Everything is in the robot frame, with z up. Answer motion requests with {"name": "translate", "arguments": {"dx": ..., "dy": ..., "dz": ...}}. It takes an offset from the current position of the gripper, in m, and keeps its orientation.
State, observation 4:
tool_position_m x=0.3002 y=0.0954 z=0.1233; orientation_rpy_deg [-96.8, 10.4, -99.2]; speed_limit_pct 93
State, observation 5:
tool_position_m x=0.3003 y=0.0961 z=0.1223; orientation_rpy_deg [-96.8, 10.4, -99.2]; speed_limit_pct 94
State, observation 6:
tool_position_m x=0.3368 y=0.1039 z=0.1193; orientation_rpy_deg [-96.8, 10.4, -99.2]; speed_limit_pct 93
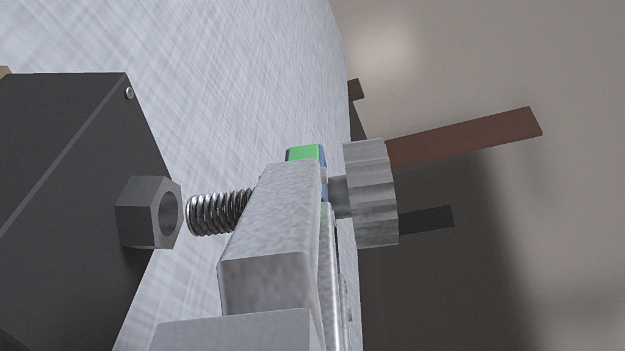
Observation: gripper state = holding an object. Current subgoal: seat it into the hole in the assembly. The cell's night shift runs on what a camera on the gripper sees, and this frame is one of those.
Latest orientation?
[-96.8, 10.4, -99.2]
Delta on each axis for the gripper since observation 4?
x=0.0366 y=0.0085 z=-0.0040
